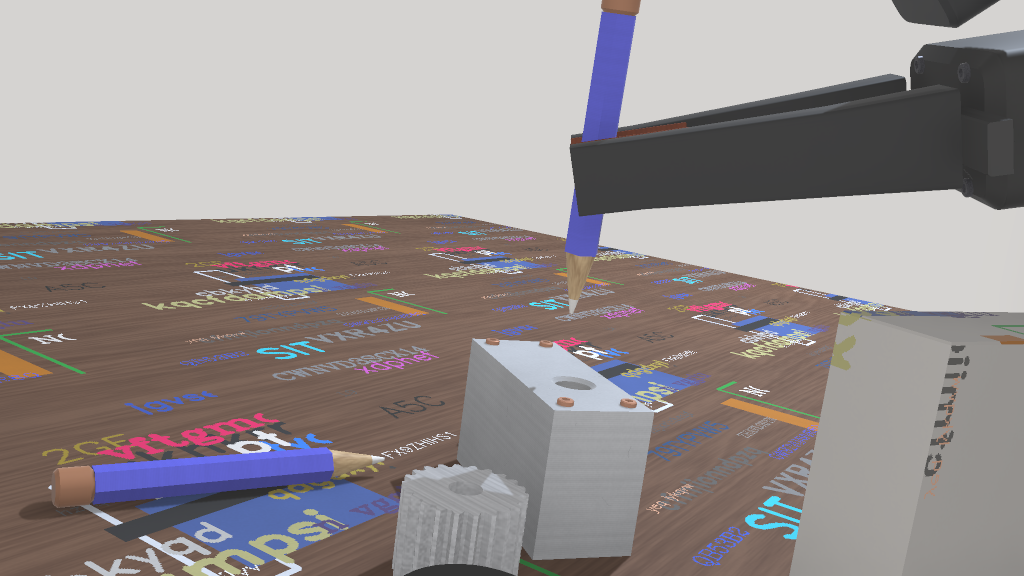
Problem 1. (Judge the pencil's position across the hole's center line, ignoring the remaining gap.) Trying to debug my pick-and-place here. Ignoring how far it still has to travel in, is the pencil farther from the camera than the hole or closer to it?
Farther

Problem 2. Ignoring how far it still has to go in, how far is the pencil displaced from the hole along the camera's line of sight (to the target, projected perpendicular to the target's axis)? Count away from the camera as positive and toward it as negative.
+3.3 mm

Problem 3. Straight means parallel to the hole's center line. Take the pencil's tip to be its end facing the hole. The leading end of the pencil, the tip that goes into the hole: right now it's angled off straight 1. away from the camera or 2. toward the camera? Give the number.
1

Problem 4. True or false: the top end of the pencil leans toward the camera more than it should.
True

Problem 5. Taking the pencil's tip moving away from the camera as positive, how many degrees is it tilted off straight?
7°

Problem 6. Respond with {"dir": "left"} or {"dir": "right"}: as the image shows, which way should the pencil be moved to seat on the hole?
{"dir": "right"}

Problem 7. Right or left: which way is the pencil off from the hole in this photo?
It's off to the left.
